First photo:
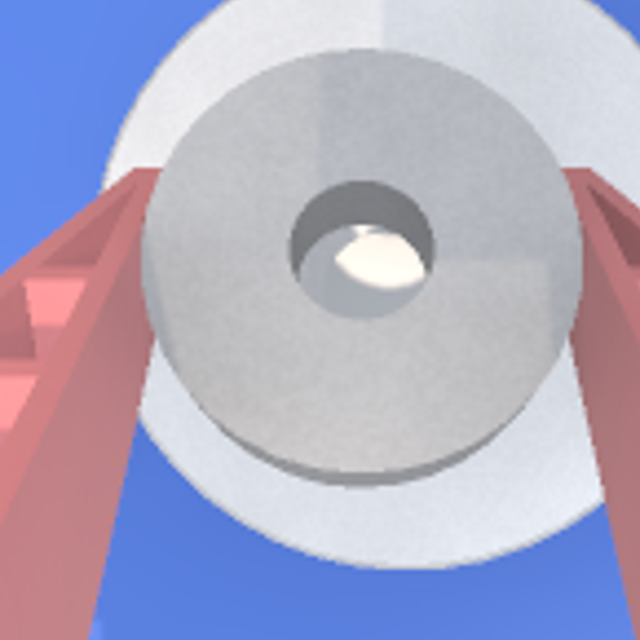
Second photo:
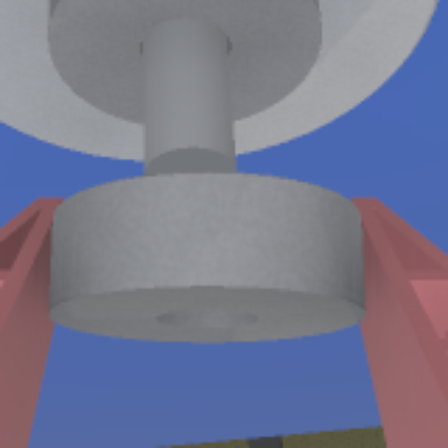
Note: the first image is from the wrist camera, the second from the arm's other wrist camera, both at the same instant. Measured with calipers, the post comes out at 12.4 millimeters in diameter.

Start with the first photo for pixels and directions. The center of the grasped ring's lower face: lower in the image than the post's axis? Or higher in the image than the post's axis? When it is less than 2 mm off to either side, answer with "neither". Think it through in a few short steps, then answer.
Leading end at [361, 286], post at [382, 291]
Gap along the axis ≈ 7.5 mm
Pushed straight on, it lands at [364, 289]
Its miss has a component of 1.6 px up in the image
Scale that way ≈ 9.38 px/mm
Offset = 1.6 / 9.38 = 0.2 mm
Answer: neither
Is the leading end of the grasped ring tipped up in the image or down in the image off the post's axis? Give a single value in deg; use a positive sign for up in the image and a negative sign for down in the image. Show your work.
Leading end at [361, 286]
10 mm back along its center line: [361, 257]
If it were straight, that would be at [357, 282]
The difference has a component of 24.3 px up in the image
At about 10.86 px/mm, that's 24.3 / 10.86 = 2.2 mm
Its tail end leans asin(2.2 / 10) = 13° that way, so its leading end points down in the image
Answer: -13
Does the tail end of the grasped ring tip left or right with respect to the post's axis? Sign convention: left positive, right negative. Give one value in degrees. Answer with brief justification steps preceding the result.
Leading end at [361, 286]
10 mm back along its center line: [361, 257]
If it were straight, that would be at [357, 282]
The difference has a component of 4.4 px right
At about 10.86 px/mm, that's 4.4 / 10.86 = 0.4 mm
Its tail end leans asin(0.4 / 10) = 2° that way, so its leading end points left
Answer: -2
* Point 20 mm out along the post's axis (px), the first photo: [377, 282]
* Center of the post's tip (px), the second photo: [190, 173]
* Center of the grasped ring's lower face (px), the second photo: [207, 222]
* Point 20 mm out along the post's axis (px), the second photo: [196, 309]
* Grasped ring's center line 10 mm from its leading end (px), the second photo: [207, 297]
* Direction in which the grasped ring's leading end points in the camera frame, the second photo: [0.00, -0.97, 0.25]
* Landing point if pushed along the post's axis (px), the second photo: [204, 173]
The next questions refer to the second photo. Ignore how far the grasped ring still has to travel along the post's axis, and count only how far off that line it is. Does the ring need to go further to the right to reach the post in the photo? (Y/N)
N
